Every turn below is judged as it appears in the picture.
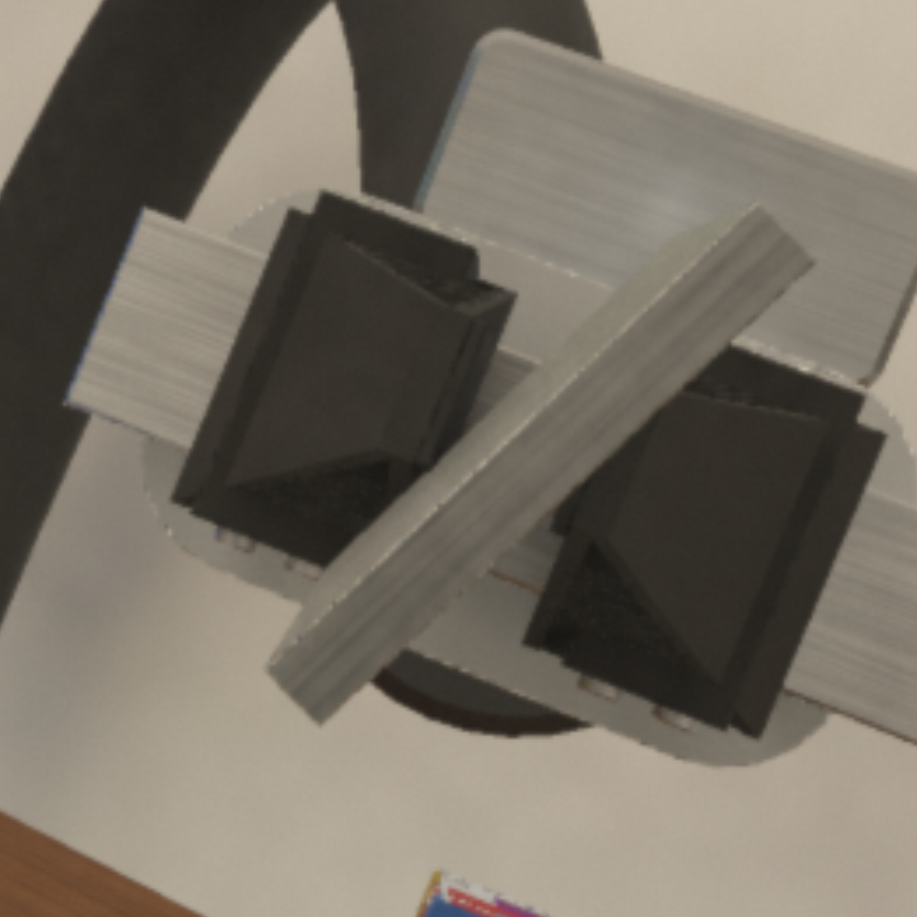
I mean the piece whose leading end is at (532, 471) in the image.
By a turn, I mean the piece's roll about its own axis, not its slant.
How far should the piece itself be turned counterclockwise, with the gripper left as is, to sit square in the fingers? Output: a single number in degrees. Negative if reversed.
+24
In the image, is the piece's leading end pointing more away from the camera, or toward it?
toward
